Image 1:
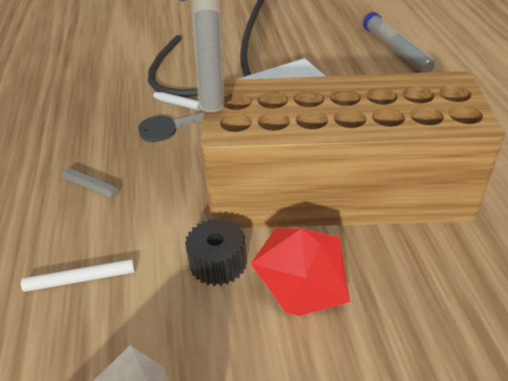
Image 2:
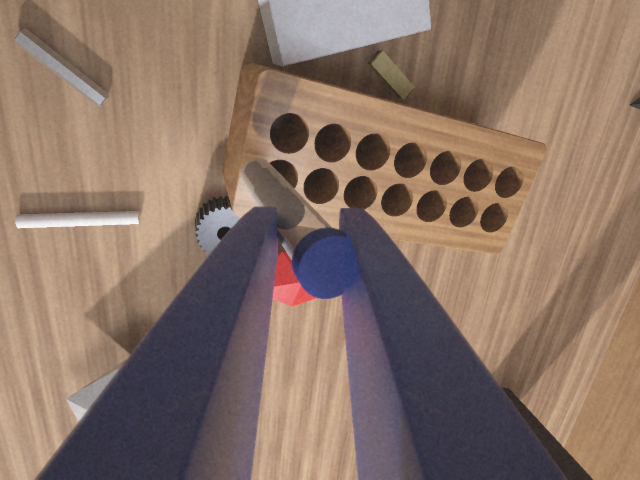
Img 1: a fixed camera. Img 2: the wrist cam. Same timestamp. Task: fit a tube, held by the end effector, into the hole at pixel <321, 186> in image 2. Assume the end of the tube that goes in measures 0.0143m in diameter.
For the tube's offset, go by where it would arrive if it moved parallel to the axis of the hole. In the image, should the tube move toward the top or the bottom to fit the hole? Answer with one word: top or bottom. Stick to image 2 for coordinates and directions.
bottom

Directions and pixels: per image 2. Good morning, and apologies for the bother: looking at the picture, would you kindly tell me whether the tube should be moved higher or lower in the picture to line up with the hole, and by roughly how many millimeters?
Lower, by 11.7 mm

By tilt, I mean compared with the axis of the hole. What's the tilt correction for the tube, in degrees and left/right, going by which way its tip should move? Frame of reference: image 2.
3° right

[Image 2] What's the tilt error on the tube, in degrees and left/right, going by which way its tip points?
3° left

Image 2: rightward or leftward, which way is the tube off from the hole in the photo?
leftward

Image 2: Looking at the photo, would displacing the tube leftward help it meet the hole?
No
